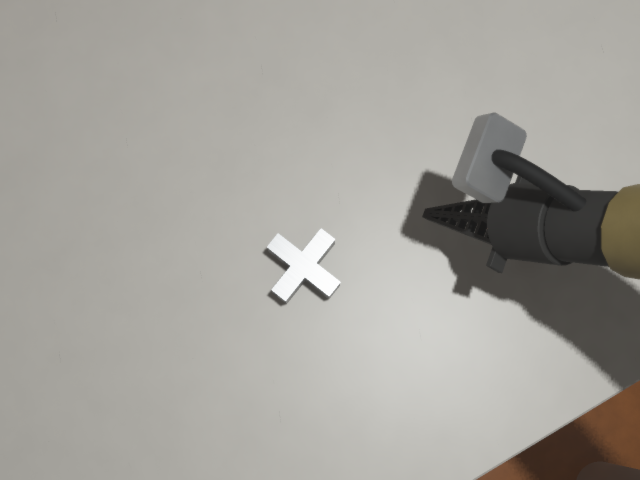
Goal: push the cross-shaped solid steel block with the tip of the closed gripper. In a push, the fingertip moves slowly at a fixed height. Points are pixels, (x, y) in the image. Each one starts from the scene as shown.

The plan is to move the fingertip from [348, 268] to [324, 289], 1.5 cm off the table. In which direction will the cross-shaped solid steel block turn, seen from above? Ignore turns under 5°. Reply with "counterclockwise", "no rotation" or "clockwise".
clockwise

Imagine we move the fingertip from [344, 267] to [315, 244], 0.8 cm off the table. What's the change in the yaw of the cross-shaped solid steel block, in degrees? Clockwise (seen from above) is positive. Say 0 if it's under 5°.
-21

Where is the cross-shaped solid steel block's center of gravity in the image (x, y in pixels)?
[303, 266]

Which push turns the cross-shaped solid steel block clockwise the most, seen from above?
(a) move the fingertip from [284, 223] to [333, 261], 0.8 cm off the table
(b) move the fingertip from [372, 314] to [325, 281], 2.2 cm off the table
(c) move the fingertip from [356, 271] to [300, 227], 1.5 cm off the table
(a)

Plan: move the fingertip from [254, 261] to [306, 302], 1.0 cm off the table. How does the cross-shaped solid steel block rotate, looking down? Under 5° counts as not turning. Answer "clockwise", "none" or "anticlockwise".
anticlockwise

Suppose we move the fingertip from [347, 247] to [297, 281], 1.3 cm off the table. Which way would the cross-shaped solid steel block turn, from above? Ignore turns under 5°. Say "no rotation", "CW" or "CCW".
CW

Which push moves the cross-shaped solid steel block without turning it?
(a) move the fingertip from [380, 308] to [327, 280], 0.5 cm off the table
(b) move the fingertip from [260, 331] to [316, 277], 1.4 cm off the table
(a)
